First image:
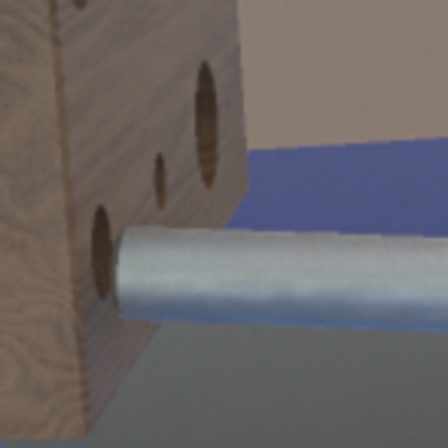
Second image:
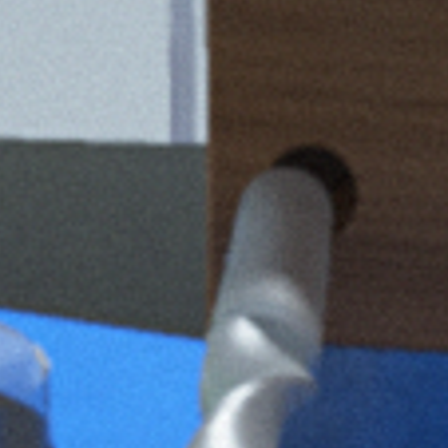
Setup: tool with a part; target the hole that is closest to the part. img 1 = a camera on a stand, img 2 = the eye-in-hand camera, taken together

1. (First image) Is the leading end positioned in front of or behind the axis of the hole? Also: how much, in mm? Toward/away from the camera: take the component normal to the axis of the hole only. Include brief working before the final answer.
The first image: leading end at (117, 272), hole at (102, 252)
The second image: leading end at (286, 212), hole at (311, 194)
Let g be the gap along the axis, d the offset away from the first image's camera, and s the offset downward in the first image
s ≈ 2.8 mm
In the first image it looks 2.0 mm out along the axis: 0.98 g + 0.22 d = 2.0
In the second image it looks -2.9 mm across the axis (right is positive): 0.99 d - 0.12 s = -2.9
Solving: g = 2.6 mm, d = -2.6 mm
=> 2.6 mm in front
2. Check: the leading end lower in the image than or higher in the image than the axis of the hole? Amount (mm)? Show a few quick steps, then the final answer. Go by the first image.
Leading end at (117, 272), hole at (102, 252)
Gap along the axis ≈ 2.7 mm
Pushed straight in, it lands at (98, 273)
Its miss has a component of 20.7 px toward the bottom of the picture
Scale that way ≈ 7.37 px/mm
Offset = 20.7 / 7.37 = 2.8 mm
=> 2.8 mm lower
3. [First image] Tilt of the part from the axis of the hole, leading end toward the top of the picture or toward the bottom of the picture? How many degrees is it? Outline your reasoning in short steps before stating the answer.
Leading end at (117, 272)
30 mm back along its center line: (338, 280)
If it were straight, that would be at (338, 267)
The difference has a component of 13.4 px toward the bottom of the picture
At about 7.46 px/mm, that's 13.4 / 7.46 = 1.8 mm
Its tail end leans asin(1.8 / 30) = 3° that way, so its leading end points toward the top of the picture
=> 3° up
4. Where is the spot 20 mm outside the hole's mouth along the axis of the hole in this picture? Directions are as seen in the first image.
(247, 248)
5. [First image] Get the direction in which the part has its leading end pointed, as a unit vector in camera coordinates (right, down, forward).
[-1.00, -0.03, 0.07]
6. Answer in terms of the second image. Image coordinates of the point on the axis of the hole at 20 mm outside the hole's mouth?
(305, 228)
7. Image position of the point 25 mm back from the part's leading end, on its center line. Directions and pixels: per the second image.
(277, 270)
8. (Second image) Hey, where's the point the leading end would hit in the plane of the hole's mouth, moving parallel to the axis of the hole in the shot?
(287, 208)
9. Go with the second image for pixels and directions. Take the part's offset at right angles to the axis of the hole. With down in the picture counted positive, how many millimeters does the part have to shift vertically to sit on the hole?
-1.8 mm
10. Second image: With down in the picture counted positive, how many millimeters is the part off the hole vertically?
1.8 mm
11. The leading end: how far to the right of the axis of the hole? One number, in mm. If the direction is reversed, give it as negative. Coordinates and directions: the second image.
-3.3
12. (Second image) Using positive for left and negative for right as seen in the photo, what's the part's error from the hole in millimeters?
+3.3 mm
